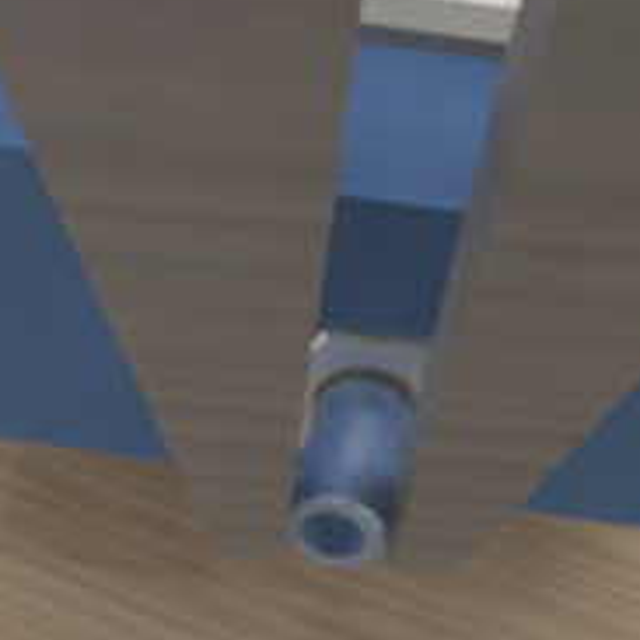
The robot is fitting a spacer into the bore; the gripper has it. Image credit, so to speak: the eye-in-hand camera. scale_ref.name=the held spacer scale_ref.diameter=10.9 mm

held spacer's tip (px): (363, 419)
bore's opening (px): (364, 409)
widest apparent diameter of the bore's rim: 105 px
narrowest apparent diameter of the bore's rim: 77 px
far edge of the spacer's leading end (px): (360, 454)
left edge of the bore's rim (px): (312, 405)
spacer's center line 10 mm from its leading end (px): (346, 484)
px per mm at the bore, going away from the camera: 6.6
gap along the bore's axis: 1.6 mm
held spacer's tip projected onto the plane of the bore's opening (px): (364, 409)
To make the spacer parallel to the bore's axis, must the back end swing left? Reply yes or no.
no
